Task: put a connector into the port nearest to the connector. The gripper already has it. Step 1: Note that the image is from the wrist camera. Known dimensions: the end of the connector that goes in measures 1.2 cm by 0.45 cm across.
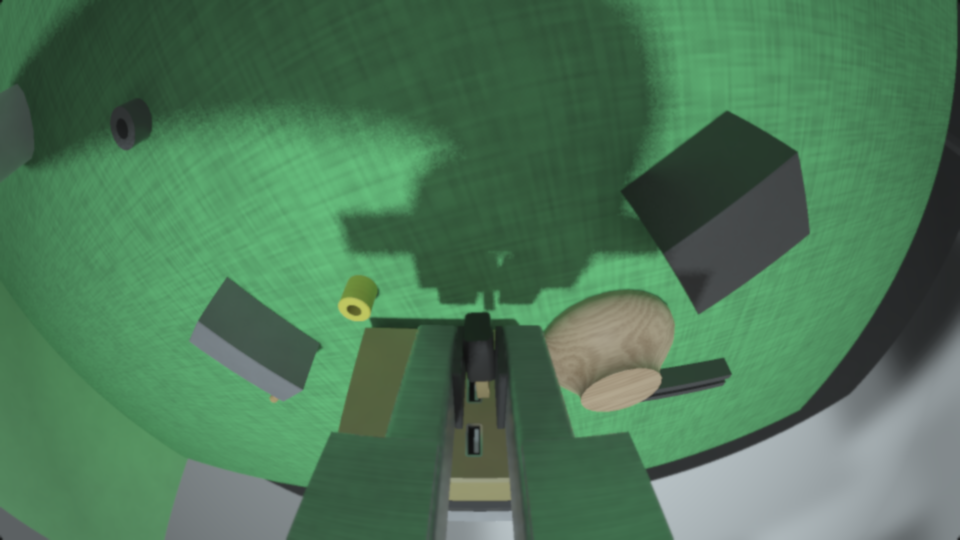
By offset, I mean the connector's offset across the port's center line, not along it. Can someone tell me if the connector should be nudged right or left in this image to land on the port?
It should be nudged left.
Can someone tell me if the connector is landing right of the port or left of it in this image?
It's landing right of it.
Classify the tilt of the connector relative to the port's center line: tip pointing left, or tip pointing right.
Right
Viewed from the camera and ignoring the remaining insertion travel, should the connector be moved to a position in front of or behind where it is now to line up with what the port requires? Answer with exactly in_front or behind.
behind
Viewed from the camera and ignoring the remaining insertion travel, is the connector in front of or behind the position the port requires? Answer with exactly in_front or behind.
in_front
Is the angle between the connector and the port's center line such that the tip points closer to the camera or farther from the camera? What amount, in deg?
Closer, 4 degrees
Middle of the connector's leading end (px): x=483, y=384
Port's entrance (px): x=474, y=388
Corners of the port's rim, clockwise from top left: x=469, y=376, x=480, y=376, x=480, y=401, x=468, y=401
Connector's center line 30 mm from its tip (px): x=477, y=330
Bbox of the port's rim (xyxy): [468, 376, 480, 401]
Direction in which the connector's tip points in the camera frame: [0.07, 0.80, 0.59]
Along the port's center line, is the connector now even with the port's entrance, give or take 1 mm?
No
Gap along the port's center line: 10.5 mm
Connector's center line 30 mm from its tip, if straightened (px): x=484, y=335
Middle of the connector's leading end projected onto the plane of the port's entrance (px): x=483, y=397
